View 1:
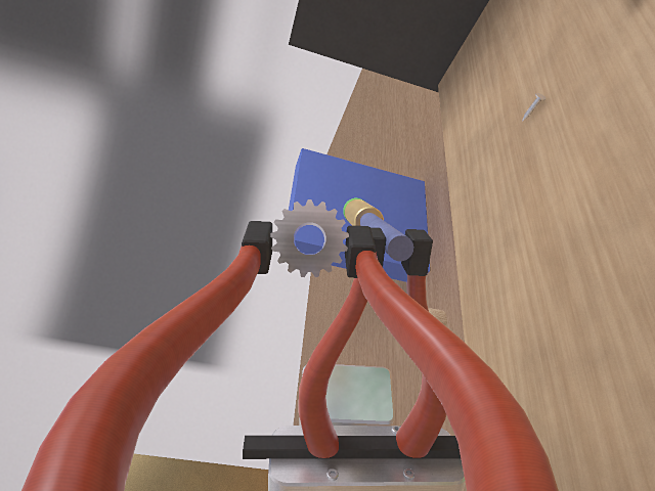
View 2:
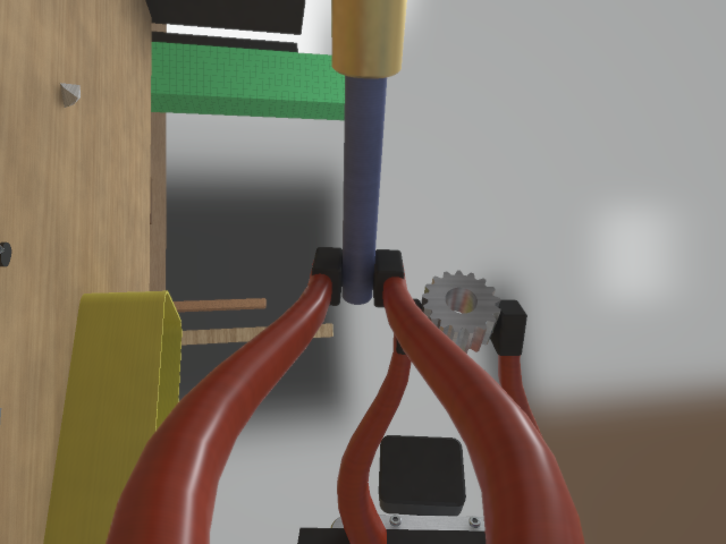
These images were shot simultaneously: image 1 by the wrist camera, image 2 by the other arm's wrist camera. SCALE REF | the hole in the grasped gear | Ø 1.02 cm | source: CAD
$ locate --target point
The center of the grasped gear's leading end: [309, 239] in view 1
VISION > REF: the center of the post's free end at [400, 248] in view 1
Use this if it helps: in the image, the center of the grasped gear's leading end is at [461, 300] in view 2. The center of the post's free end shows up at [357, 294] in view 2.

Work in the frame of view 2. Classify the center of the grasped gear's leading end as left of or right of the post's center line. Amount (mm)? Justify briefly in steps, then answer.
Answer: Leading end at [461, 300], post at [357, 294]
Gap along the axis ≈ 2.7 mm
Pushed straight on, it lands at [462, 293]
Its miss has a component of 104.6 px right
Scale that way ≈ 3.25 px/mm
Offset = 104.6 / 3.25 = 32.2 mm
=> right, 32.2 mm
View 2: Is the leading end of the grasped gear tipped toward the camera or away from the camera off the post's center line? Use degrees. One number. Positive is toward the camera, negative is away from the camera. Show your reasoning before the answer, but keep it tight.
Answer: Leading end at [461, 300]
10 mm back along its center line: [456, 318]
If it were straight, that would be at [456, 322]
The difference has a component of 4.3 px away from the camera
At about 2.08 px/mm, that's 4.3 / 2.08 = 2.1 mm
Its back end leans asin(2.1 / 10) = 12° that way, so its leading end points toward the camera
=> 12
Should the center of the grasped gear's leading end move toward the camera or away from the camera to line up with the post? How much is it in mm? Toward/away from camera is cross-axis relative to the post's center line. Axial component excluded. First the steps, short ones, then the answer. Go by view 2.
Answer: View 2: leading end at [461, 300], post at [357, 294]
View 1: leading end at [309, 239], post at [400, 248]
Let g be the gap along the axis, d the offset away from view 2's camera, and s the offset to the right in view 2
s ≈ 32.2 mm
In view 2 it looks 0.4 mm out along the axis: 0.76 g - 0.65 d + 0.1 s = 0.4
In view 1 it looks 17.7 mm across the axis (down is positive): -0.7 d + 0.71 s = 17.7
Solving: g = 2.6 mm, d = 7.4 mm
=> toward, 7.4 mm
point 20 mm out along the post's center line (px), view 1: [416, 261]
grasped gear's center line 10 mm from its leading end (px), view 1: [309, 238]
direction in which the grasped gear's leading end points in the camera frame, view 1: [-0.05, 0.02, 1.00]
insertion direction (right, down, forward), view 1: [-0.08, -0.19, 0.98]
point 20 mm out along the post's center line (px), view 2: [355, 339]
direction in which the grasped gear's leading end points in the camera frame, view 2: [-0.01, -0.65, -0.76]
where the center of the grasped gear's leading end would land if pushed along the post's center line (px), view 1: [309, 238]
